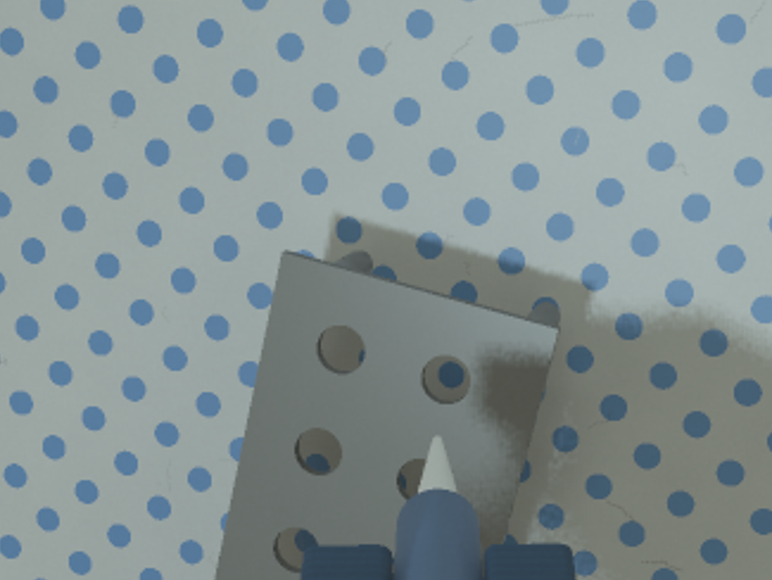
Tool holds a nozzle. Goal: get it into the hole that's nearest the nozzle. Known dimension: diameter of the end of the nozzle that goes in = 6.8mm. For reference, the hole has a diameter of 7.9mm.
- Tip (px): [437, 440]
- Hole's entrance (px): [445, 379]
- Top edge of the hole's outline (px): [445, 355]
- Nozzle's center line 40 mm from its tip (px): [437, 551]
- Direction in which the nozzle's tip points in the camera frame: [0.00, -0.33, 0.94]
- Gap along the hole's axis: 31 mm
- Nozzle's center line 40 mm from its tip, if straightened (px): [363, 527]
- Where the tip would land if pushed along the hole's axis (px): [479, 390]

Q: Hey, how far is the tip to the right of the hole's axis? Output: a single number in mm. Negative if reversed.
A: 5

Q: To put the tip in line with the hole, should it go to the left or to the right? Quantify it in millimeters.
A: Left, 5 mm

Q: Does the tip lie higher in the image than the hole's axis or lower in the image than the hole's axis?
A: Lower

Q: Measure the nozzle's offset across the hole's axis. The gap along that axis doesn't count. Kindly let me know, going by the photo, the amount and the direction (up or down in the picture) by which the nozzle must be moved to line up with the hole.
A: Up, 1 mm

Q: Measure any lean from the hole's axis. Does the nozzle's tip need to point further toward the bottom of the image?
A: Yes

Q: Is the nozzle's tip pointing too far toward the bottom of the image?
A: No

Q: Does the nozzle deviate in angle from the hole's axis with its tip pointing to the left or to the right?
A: Left

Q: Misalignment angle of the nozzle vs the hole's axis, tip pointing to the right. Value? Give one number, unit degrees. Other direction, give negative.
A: -12
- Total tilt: 13°
